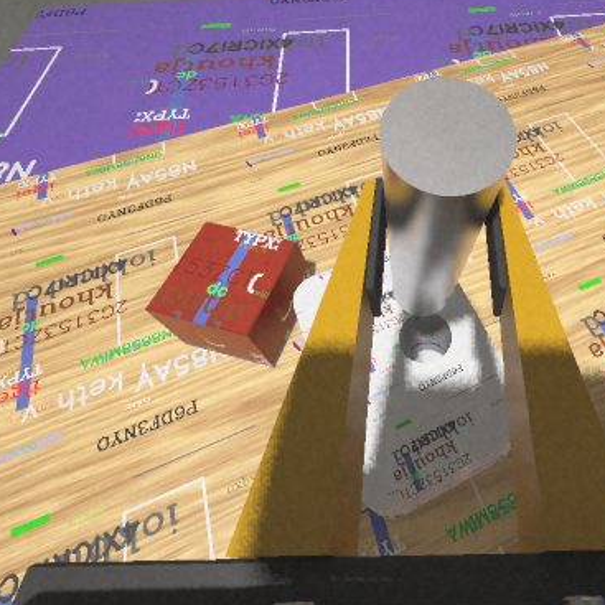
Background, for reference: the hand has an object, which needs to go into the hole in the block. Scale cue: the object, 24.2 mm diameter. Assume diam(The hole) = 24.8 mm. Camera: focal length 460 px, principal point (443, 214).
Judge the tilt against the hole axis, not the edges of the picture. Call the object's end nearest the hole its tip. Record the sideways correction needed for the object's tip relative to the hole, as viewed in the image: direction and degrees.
Right, 3°
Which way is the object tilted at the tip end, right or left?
Left
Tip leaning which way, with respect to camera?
Away from the camera.
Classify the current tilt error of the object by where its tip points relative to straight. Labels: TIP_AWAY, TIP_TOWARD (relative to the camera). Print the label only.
TIP_AWAY
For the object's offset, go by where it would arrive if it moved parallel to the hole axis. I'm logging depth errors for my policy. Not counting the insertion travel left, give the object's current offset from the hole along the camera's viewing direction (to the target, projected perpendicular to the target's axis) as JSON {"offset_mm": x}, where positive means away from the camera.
{"offset_mm": 5.1}
